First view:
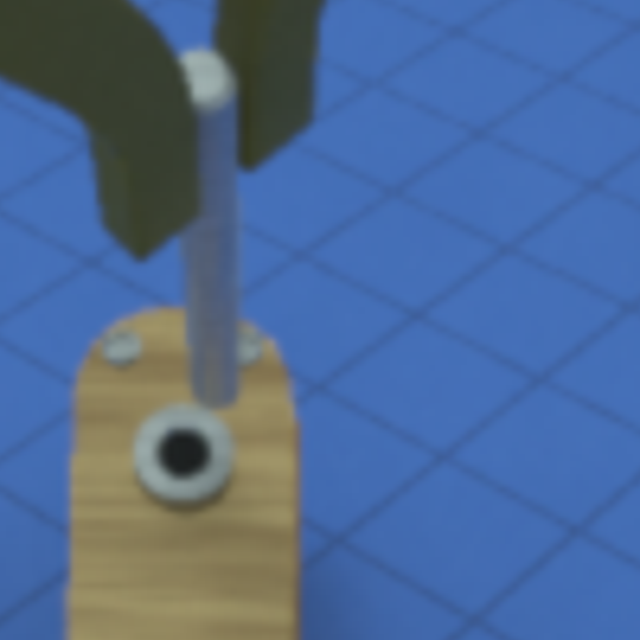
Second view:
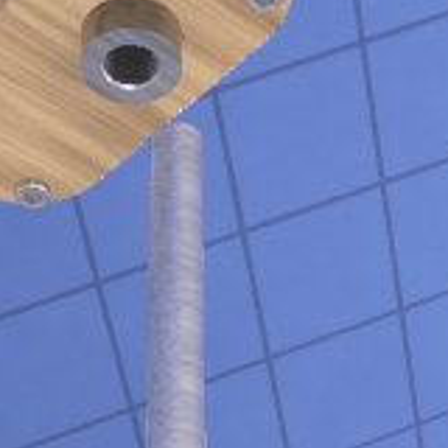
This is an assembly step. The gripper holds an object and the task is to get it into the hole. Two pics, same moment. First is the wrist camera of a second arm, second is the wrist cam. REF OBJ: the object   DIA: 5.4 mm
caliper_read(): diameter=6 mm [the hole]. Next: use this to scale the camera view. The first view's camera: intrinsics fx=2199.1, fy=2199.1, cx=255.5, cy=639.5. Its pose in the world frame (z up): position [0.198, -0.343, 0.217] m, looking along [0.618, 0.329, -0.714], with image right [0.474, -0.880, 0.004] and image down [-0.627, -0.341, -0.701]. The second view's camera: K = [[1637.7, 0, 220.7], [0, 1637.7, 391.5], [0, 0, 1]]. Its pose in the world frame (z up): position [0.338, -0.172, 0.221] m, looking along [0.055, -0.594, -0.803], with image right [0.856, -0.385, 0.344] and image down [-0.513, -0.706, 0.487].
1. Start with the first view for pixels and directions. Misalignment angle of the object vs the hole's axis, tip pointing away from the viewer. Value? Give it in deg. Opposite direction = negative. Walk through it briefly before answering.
If it were straight, the object would be seen about 21° from end-on
It's seen about 21° from end-on
Its back end leans 21 - 21 = 0°
So: 0

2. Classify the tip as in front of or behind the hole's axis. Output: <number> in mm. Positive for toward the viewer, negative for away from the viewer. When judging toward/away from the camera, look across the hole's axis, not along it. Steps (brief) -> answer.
The first view: tip at (215, 388), hole at (183, 451)
The second view: tip at (177, 135), hole at (131, 67)
Let g be the gap along the axis, d the offset away from the first view's camera, and s the offset to the right in the first view
s ≈ 3.9 mm
In the first view it looks 6.4 mm out along the axis: 0.34 g + 0.94 d - 0.02 s = 6.4
In the second view it looks 6.9 mm out along the axis: 0.69 g - 0.6 d + 0.41 s = 6.9
Solving: g = 10.4 mm, d = 3.1 mm
So: -3.1

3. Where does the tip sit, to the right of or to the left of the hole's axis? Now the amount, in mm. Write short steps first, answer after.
Tip at (215, 388), hole at (183, 451)
Gap along the axis ≈ 10.5 mm
Pushed straight in, it lands at (217, 423)
Its miss has a component of 34.9 px to the right
Scale that way ≈ 9.01 px/mm
Offset = 34.9 / 9.01 = 3.9 mm
So: 3.9 mm right

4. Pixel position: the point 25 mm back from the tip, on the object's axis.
(211, 294)

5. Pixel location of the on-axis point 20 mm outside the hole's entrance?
(178, 385)

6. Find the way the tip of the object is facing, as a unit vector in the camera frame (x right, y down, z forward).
[0.00, 0.25, 0.97]

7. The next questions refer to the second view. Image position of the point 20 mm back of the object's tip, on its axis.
(176, 283)

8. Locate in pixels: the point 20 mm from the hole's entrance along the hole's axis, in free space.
(127, 204)

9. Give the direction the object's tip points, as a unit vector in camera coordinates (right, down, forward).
[-0.01, -0.81, 0.58]

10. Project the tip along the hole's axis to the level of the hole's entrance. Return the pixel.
(177, 66)
